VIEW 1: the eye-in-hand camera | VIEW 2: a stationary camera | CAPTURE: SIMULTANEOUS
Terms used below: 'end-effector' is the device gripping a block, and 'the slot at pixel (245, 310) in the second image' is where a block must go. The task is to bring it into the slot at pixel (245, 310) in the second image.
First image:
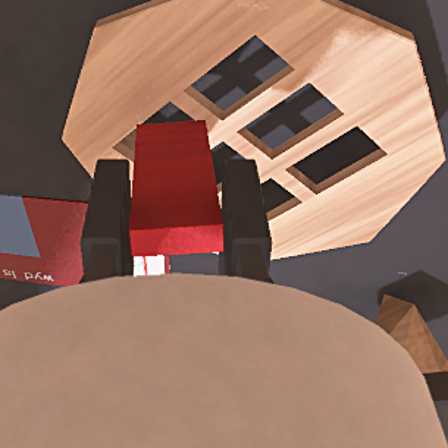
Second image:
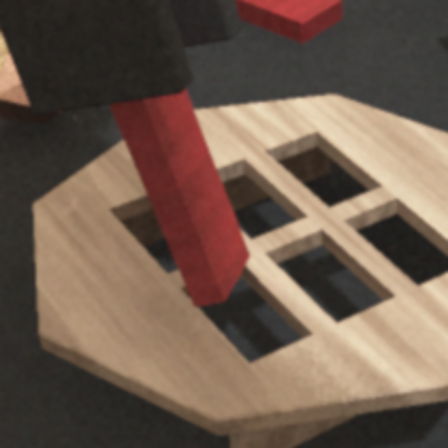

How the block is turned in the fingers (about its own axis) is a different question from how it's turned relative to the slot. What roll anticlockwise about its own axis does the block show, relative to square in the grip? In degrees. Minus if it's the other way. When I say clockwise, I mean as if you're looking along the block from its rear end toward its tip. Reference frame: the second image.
4
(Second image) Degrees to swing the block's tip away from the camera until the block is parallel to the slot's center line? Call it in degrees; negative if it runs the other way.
17
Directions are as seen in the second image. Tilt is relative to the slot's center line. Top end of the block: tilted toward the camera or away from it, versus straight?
Away
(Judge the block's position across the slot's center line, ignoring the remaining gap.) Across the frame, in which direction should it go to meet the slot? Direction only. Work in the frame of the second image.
right
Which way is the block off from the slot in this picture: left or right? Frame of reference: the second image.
left
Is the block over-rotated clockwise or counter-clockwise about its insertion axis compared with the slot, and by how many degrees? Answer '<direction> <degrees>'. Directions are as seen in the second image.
clockwise 44
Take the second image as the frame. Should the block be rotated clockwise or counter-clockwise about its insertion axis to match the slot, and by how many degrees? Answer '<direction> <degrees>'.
counter-clockwise 44
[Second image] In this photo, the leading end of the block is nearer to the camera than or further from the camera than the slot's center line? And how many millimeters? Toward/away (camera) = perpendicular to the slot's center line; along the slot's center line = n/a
further, 5.5 mm
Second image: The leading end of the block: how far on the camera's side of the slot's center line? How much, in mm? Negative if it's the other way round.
-5.5
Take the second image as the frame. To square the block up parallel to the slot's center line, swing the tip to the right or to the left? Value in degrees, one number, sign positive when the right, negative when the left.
-16
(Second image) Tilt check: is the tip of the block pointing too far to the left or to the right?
right
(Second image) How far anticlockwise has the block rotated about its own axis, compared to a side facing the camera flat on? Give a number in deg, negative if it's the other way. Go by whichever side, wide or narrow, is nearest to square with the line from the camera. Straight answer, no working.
-26
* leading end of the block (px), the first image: (171, 132)
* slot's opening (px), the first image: (158, 139)
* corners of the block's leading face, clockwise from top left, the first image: (136, 124), (205, 119), (206, 141), (138, 146)
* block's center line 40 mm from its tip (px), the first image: (175, 214)
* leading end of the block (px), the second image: (223, 281)
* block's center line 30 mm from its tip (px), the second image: (160, 126)
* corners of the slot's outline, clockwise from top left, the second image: (180, 288), (242, 262), (313, 334), (249, 363)
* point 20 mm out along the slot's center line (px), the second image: (238, 219)
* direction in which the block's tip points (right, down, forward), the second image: [0.30, 0.83, 0.47]
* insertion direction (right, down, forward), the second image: [-0.01, 0.72, 0.69]
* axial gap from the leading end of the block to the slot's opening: 2.6 mm
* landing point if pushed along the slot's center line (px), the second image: (224, 292)
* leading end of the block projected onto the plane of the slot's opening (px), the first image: (173, 125)
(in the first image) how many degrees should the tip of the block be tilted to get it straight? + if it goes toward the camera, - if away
+22°
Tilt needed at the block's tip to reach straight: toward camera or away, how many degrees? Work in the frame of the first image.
Toward, 22°
